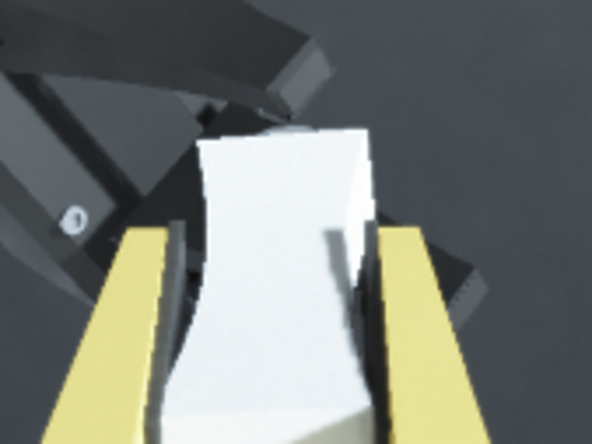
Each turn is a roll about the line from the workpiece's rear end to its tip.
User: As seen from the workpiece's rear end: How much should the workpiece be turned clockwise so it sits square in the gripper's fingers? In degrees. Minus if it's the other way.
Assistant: 5
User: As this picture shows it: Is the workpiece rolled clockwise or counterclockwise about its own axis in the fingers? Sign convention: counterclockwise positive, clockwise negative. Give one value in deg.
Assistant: 5
